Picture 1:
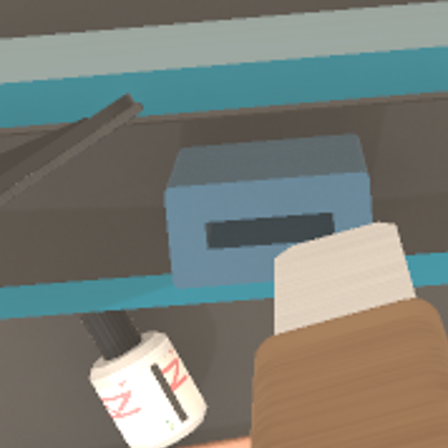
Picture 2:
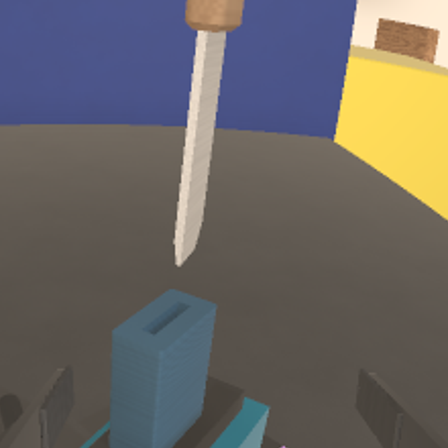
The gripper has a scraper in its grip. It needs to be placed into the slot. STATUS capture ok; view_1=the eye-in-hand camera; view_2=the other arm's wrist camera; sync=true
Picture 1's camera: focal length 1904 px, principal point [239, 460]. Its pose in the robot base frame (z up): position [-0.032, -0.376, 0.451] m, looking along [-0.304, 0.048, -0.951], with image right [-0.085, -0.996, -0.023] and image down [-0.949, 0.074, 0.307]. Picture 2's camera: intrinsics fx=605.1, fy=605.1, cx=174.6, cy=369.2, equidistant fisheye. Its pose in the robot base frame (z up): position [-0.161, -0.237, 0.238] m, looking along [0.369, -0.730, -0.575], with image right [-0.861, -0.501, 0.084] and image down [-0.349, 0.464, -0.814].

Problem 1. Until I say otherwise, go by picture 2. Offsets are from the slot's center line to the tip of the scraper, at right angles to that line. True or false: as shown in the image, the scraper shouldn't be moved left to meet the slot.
False
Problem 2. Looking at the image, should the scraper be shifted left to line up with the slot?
Yes
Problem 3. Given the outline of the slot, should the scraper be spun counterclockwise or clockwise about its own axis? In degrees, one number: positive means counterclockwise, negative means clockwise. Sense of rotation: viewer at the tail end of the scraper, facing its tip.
-11
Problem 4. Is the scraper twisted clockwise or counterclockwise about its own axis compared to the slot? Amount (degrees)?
11 deg counterclockwise
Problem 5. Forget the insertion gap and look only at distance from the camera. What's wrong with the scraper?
Too far from the camera.
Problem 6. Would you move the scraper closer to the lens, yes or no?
Yes
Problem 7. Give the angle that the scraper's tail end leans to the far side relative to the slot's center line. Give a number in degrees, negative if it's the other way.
0
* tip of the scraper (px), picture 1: [335, 237]
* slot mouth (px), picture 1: [270, 231]
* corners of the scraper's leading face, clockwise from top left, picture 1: [291, 246], [377, 221], [379, 229], [293, 253]
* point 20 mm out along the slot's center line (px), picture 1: [269, 256]
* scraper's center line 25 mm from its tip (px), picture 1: [340, 275]
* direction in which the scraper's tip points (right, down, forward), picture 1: [0.02, -0.32, 0.95]
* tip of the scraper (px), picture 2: [185, 256]
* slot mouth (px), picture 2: [167, 317]
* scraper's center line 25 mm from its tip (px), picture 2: [195, 174]
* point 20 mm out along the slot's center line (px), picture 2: [172, 253]
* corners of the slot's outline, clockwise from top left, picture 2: [141, 329], [178, 301], [191, 306], [154, 335]
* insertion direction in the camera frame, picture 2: [-0.08, 0.81, 0.57]
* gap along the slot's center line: 15 mm
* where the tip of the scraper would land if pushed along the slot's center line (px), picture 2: [181, 302]
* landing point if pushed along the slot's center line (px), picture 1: [333, 219]
